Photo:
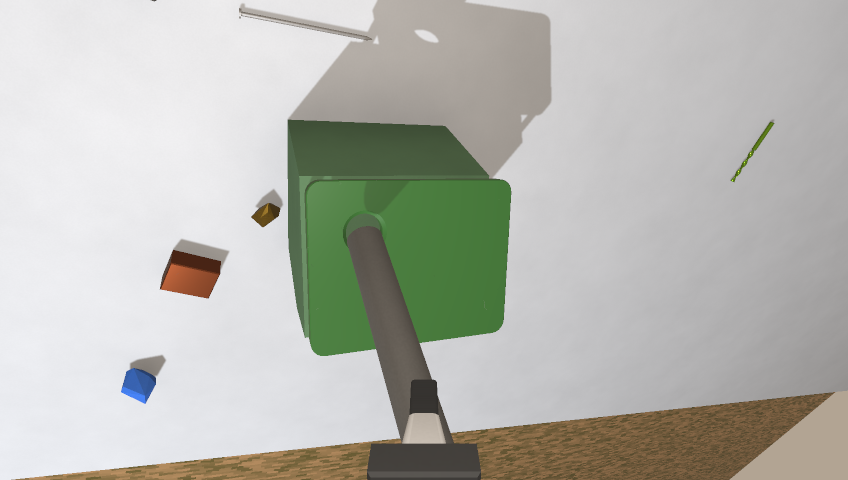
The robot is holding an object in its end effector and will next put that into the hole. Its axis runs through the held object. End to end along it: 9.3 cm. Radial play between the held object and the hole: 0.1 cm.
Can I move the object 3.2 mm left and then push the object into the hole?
No. That move goes the wrong way. Tilt the object's rear end 34 degrees up in the image, pivoting on its tip. Shift the object 3.2 mm right. Then slide it straight in.
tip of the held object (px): (364, 237)
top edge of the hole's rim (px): (364, 214)
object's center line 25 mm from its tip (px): (378, 284)
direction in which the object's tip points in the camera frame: [-0.30, -0.71, 0.63]
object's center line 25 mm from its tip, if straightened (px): (379, 250)
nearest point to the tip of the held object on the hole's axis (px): (371, 237)
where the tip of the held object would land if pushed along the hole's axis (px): (357, 232)
